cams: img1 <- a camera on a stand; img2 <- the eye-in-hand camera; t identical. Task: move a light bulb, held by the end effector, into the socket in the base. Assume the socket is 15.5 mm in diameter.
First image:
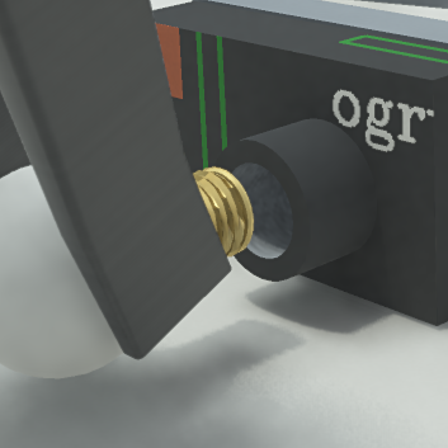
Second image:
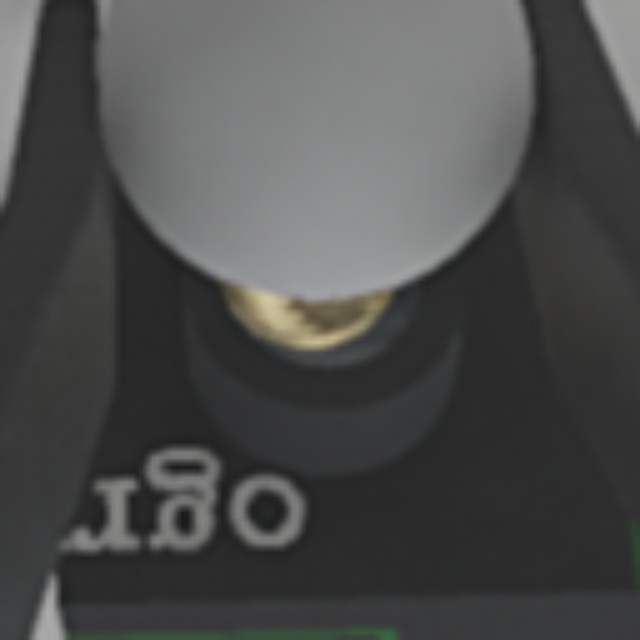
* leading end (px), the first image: (225, 209)
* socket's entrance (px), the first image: (258, 210)
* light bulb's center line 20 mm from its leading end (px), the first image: (121, 245)
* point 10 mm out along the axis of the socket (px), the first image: (211, 227)
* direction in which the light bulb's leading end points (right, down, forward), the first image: [0.76, -0.17, 0.63]
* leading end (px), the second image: (305, 268)
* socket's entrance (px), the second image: (323, 277)
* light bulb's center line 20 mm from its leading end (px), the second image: (309, 155)
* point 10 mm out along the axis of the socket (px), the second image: (325, 225)
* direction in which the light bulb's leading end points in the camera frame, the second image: [0.12, 0.52, 0.85]
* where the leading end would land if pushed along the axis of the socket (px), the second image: (304, 310)
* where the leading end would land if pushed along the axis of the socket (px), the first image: (265, 195)
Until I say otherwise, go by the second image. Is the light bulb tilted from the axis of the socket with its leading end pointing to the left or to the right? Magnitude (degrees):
0 degrees
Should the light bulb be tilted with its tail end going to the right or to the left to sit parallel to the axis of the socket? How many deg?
0 degrees
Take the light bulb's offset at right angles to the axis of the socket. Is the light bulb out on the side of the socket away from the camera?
No
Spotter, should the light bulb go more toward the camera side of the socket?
No
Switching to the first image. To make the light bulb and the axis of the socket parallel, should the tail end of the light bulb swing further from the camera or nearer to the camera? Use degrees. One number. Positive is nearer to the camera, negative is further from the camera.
0
